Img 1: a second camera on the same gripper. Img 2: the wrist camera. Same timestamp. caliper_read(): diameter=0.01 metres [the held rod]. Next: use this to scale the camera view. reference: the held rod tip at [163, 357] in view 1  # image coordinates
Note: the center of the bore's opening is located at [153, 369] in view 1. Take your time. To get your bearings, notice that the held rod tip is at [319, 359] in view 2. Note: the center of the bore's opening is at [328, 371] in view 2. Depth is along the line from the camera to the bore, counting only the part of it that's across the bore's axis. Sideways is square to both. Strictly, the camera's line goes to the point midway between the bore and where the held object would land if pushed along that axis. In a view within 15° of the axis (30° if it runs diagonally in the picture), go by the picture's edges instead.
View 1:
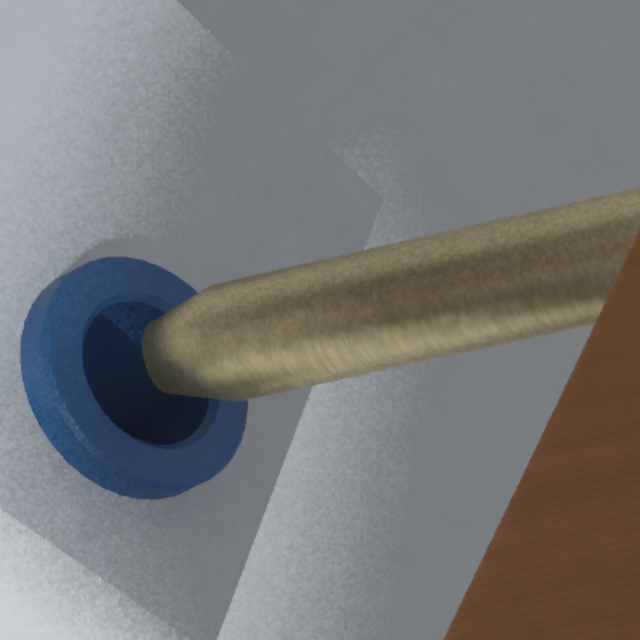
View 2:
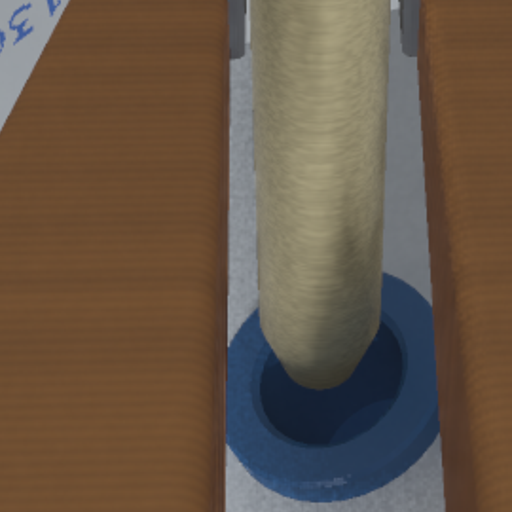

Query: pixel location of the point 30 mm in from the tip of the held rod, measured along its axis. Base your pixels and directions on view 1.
[500, 282]
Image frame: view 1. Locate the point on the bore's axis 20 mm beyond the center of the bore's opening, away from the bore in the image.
[323, 285]
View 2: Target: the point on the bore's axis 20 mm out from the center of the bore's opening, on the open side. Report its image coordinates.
[246, 249]
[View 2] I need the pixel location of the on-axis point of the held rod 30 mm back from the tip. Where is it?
[320, 114]
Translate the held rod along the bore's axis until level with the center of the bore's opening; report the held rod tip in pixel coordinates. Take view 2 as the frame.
[324, 365]
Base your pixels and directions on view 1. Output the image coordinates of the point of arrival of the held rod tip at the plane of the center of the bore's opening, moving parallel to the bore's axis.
[153, 361]
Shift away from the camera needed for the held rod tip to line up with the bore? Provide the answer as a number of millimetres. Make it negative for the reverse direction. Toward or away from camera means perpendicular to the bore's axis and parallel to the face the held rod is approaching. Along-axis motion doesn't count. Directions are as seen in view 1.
-0.4
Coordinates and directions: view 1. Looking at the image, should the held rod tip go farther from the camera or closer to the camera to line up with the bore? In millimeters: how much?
closer, 0.4 mm
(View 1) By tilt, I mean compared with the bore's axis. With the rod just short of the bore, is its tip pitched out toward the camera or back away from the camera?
Out toward the camera
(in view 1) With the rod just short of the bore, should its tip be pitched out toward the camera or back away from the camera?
Back away from the camera
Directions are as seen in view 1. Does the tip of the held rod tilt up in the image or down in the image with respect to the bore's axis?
up
